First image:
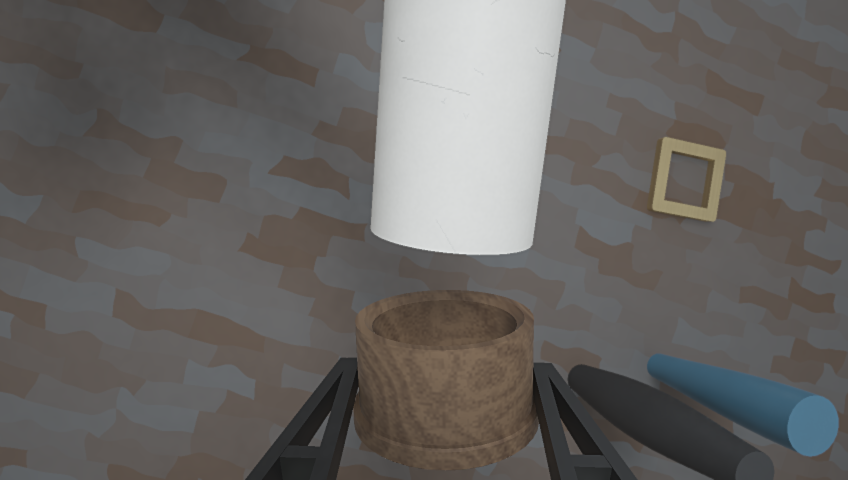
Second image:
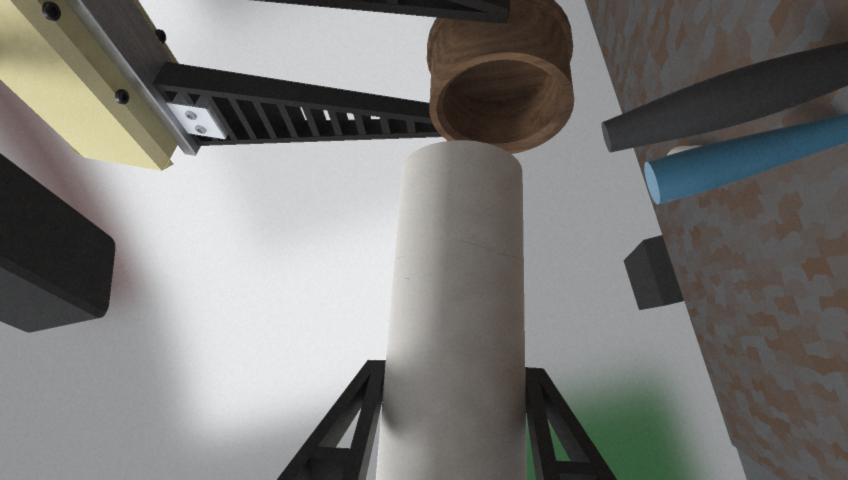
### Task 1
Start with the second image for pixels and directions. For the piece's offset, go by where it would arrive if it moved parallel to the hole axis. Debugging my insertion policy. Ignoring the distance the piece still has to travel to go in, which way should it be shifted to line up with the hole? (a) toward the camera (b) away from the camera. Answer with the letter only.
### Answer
a
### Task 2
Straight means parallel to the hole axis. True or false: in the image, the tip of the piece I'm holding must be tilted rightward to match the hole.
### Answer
False
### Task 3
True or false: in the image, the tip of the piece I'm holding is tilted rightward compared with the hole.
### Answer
True
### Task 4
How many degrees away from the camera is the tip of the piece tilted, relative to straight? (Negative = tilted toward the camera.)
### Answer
-6°
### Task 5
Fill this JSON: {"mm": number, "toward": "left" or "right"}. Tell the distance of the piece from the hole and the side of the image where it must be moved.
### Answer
{"mm": 10.4, "toward": "right"}
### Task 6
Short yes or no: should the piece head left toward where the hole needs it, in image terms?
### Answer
No
